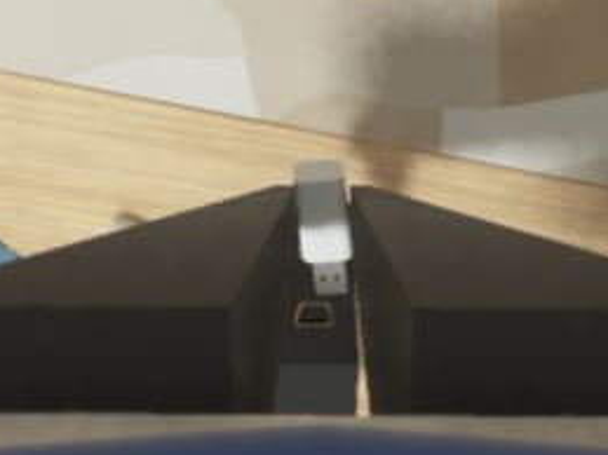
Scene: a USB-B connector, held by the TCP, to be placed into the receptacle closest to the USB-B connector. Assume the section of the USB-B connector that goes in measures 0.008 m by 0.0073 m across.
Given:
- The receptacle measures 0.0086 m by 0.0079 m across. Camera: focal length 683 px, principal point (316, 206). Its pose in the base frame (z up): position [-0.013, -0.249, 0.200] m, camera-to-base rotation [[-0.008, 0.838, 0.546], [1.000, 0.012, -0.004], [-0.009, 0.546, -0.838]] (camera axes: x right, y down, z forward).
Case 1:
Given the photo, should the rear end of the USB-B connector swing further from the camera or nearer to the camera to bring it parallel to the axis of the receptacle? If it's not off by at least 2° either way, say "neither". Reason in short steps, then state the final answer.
If it were straight, the USB-B connector would be seen about 50° from end-on
It's seen about 50° from end-on
Its rear end leans 50 - 50 = 0°
Answer: neither
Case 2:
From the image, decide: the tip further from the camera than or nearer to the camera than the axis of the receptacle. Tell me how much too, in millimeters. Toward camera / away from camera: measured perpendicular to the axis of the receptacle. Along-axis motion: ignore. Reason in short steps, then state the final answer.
Tip at (331, 285), receptacle at (314, 313)
Gap along the axis ≈ 9.6 mm
Pushed straight in, it lands at (331, 312)
Its miss has a component of 1.3 px further from the camera
Scale that way ≈ 2.44 px/mm
Offset = 1.3 / 2.44 = 0.5 mm
Answer: 0.5 mm further
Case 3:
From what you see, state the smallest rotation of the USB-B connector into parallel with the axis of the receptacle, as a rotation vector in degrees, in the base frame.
[0, 0, -6]
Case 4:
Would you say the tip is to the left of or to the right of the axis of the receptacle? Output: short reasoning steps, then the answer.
Tip at (331, 285), receptacle at (314, 313)
Gap along the axis ≈ 9.6 mm
Pushed straight in, it lands at (331, 312)
Its miss has a component of 17.1 px to the right
Scale that way ≈ 3.6 px/mm
Offset = 17.1 / 3.6 = 4.8 mm
Answer: right
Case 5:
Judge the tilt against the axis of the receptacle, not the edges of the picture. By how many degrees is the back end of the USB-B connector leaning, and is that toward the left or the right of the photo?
6°, toward the left.
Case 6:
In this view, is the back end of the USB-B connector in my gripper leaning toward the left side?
Yes
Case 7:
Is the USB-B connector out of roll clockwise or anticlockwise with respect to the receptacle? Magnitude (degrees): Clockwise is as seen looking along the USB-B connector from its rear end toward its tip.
Unclear from this view: probably between 18° clockwise and 10° anticlockwise. A closer look or another angle would help.
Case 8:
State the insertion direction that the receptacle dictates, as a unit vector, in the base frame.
[1.00, 0.01, 0.00]
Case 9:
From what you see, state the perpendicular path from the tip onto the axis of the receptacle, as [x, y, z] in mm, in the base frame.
[0.0, -4.7, 0.5]
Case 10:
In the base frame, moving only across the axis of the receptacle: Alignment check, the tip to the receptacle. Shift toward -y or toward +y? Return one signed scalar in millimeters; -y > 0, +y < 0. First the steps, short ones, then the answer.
Move to the right ≈ -4.7 mm, along [-0.01, 1.00, 0.00]
Move further from the camera ≈ -0.5 mm, along [0.00, 0.00, -1.00]
y: -4.7 × 1.0 + -0.5 × 0.0 = -4.7 mm
Answer: 4.7
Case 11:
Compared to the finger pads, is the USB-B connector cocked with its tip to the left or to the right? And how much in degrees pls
6° right
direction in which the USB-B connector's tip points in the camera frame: [0.10, 0.83, 0.54]
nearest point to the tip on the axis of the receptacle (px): (314, 286)
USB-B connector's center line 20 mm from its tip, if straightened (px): (332, 224)
